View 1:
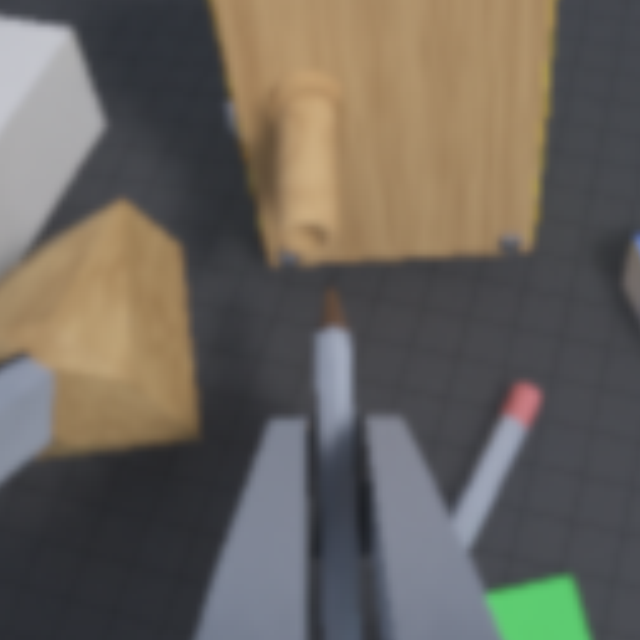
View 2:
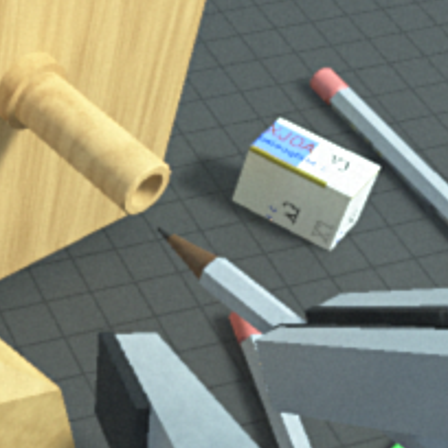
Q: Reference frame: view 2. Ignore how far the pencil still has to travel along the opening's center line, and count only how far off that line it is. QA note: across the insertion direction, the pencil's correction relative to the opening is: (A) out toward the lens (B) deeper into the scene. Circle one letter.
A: A

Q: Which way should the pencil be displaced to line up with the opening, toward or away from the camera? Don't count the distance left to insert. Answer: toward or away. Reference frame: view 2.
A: toward

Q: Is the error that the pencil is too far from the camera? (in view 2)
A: Yes

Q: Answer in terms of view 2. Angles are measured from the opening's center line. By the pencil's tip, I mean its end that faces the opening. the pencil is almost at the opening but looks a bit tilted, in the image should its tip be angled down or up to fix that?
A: its tip should be angled up.

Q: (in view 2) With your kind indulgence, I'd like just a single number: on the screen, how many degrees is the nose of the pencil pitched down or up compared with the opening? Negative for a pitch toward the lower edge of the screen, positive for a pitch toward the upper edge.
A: -2°

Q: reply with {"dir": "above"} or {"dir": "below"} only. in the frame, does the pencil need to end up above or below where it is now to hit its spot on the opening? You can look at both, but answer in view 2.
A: {"dir": "above"}

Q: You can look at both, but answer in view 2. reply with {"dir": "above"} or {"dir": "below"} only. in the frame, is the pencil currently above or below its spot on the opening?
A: {"dir": "below"}

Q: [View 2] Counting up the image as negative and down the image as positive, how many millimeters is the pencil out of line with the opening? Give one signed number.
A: +4.3 mm
